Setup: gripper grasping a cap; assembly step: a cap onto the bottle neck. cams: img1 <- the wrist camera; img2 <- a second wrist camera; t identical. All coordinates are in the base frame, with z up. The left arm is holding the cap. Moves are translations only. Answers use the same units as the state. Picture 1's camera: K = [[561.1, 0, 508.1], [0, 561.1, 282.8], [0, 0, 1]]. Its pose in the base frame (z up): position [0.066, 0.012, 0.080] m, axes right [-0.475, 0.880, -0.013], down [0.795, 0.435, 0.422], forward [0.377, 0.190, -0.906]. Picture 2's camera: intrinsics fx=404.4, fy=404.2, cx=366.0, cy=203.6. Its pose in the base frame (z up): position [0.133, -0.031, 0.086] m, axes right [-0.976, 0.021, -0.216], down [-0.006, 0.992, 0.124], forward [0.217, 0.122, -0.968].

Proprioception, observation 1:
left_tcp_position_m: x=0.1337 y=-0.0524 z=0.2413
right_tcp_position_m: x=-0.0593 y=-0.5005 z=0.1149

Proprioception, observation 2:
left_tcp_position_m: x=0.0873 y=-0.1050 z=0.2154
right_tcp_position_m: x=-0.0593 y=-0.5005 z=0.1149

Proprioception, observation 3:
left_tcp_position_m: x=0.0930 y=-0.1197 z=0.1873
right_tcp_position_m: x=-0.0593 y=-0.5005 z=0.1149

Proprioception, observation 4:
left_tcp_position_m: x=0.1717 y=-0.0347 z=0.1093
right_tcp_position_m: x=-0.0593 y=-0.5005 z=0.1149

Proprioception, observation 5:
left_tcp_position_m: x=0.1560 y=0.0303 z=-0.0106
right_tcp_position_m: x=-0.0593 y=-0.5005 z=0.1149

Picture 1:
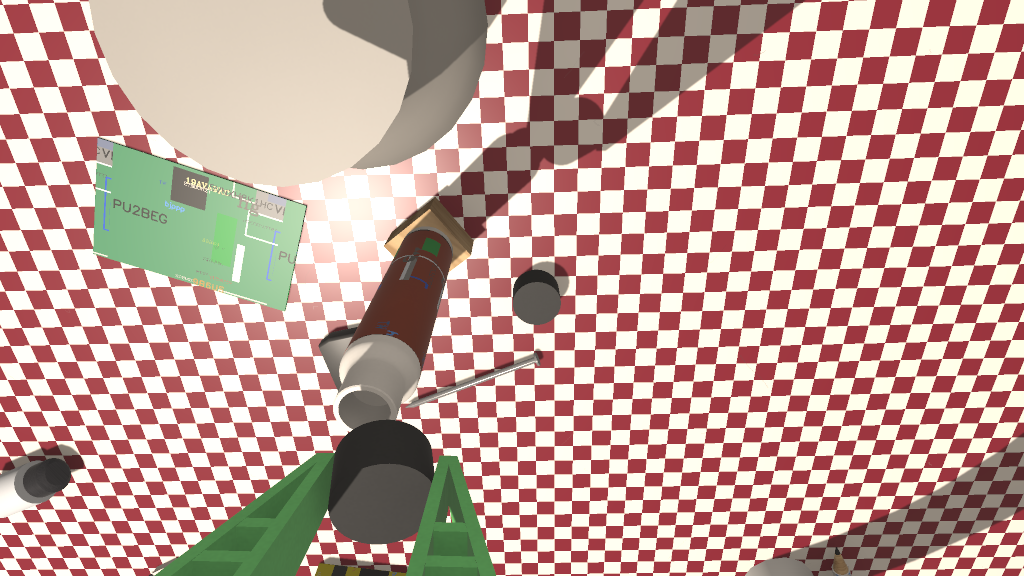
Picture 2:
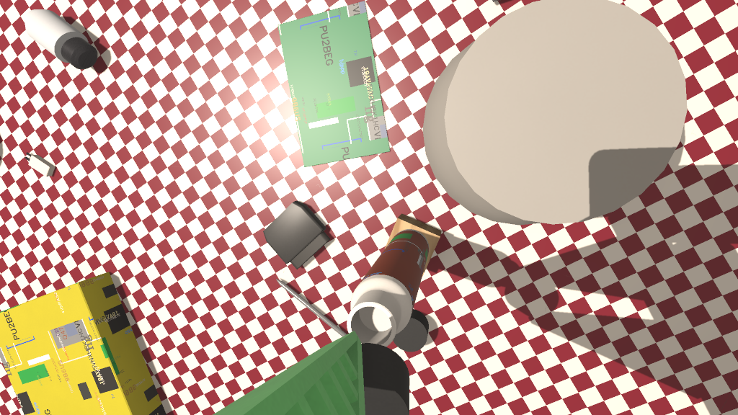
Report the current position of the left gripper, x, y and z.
x=0.1560 y=0.0303 z=-0.0106

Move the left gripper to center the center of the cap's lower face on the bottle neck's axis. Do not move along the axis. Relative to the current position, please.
x=0.0028 y=-0.0072 z=0.0000

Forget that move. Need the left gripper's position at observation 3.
x=0.0930 y=-0.1197 z=0.1873
